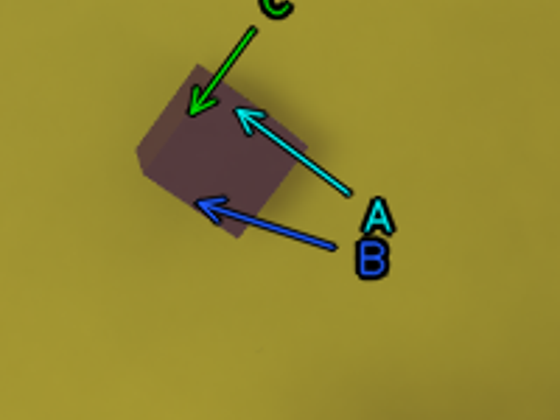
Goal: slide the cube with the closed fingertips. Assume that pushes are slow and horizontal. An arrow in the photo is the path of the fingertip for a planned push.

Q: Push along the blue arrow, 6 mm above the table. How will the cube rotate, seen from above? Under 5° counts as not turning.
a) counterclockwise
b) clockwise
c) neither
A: b
